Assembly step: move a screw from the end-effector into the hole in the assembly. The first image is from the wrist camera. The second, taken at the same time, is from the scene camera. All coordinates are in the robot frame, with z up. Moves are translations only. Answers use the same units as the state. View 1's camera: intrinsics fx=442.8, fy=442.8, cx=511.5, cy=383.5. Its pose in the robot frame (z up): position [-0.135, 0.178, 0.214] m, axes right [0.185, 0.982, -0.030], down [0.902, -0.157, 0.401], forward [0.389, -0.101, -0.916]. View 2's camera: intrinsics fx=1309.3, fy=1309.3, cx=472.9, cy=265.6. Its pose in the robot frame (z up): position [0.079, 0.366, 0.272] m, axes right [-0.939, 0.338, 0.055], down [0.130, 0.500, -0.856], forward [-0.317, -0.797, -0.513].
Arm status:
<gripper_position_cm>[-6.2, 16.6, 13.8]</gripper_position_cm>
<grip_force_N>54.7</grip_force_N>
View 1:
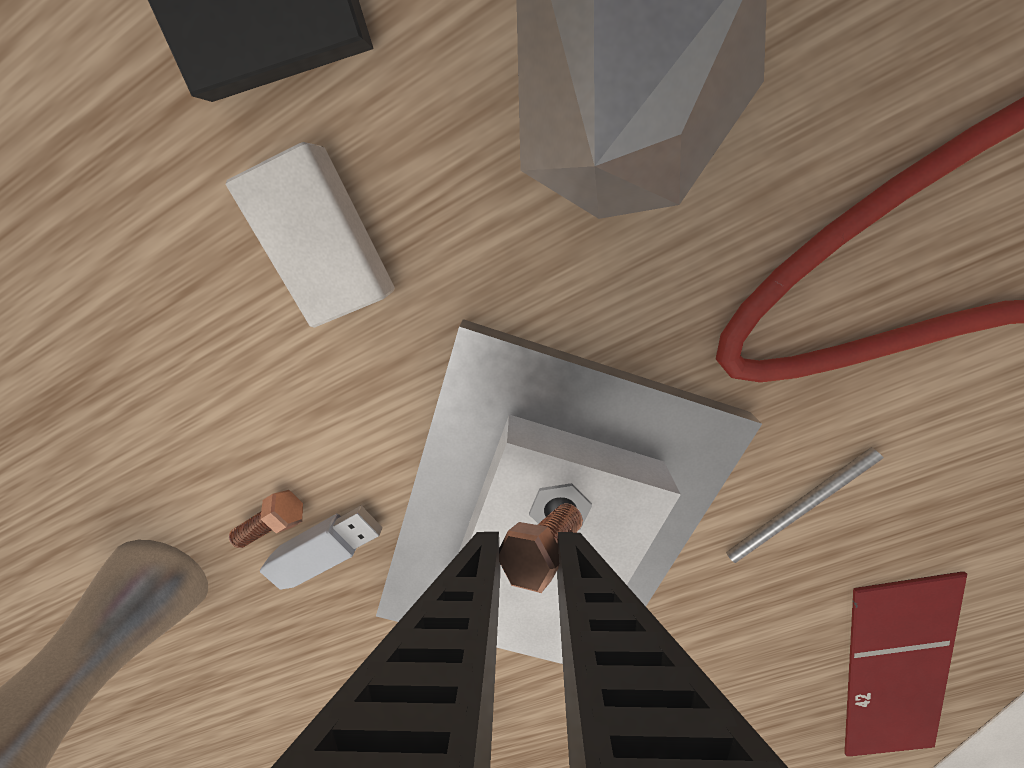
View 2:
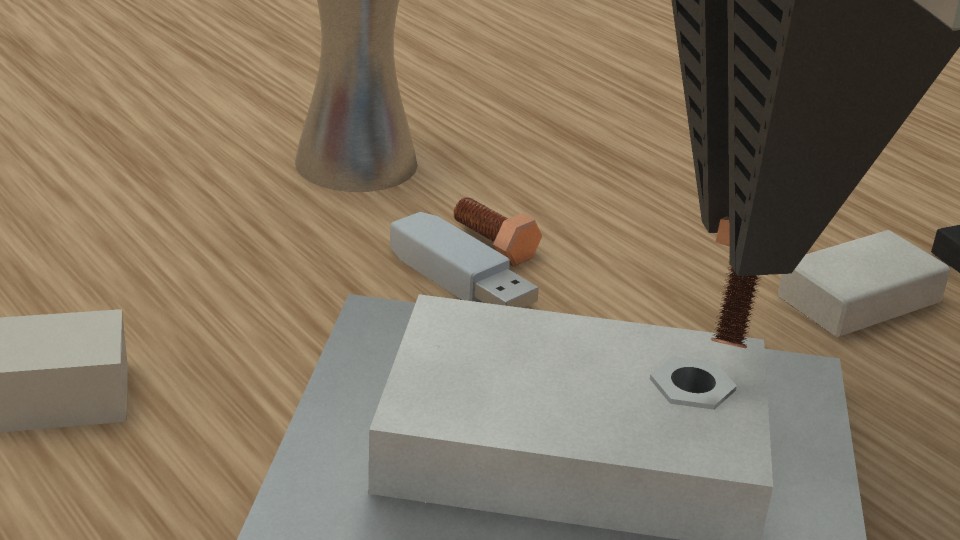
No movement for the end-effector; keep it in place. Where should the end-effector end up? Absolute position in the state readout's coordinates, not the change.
[-6.2, 16.6, 13.8]
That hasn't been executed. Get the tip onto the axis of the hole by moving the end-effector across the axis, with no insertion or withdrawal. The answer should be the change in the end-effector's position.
[0.5, -0.2, 0.0]
